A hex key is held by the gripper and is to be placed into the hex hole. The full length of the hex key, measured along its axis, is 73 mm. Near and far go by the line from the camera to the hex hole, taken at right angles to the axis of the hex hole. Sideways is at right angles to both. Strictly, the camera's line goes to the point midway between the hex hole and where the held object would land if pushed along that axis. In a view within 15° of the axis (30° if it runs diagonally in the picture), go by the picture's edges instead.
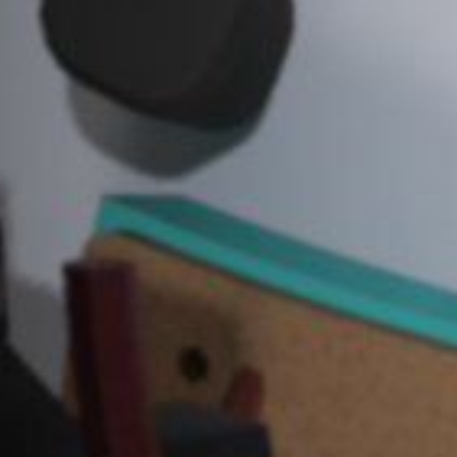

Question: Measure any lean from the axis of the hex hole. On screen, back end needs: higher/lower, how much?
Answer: Higher, 6.1°

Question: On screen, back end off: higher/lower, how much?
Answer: Lower, 6.1°

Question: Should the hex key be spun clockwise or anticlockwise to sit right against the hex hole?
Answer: clockwise

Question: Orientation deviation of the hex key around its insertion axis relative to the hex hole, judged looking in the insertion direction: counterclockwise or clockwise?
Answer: counterclockwise

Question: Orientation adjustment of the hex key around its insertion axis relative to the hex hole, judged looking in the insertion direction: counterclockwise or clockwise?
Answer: clockwise

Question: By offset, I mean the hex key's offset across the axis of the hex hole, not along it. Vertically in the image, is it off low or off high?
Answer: Low

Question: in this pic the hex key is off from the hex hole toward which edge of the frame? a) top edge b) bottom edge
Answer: b

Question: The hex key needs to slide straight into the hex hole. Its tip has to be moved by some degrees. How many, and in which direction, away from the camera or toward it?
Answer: 4.4 degrees, toward the camera.

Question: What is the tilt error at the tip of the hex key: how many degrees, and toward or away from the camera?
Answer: 4.4° away from the camera

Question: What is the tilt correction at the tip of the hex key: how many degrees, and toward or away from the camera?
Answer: 4.4° toward the camera

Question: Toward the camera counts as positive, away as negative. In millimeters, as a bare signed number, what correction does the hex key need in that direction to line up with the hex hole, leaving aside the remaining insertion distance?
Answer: -6.4

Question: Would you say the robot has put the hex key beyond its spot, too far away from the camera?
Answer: No

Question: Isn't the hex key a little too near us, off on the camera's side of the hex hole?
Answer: Yes
